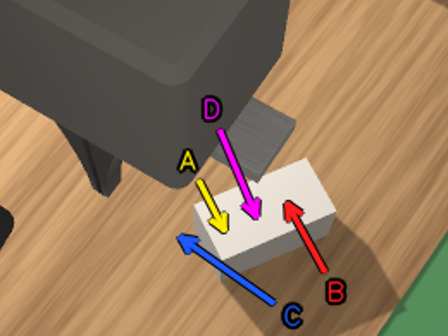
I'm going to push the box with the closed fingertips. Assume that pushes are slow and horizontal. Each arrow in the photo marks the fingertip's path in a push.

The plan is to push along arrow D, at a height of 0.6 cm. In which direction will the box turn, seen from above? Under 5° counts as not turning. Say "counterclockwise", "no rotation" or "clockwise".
no rotation
